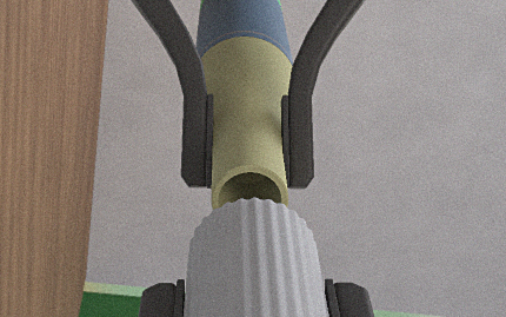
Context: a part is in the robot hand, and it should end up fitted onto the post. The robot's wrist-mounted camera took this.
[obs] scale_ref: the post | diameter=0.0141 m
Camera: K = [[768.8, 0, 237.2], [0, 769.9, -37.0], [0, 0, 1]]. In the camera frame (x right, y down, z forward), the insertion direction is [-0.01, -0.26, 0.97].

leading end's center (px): (252, 254)
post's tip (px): (249, 200)
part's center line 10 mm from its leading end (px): (254, 296)
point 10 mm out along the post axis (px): (251, 233)
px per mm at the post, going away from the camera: 4.9
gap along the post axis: 16 mm
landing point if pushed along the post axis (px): (249, 200)
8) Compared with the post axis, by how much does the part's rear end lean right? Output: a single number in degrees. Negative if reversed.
0.0
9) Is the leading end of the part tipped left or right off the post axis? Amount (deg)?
0.0°
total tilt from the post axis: 0.0°
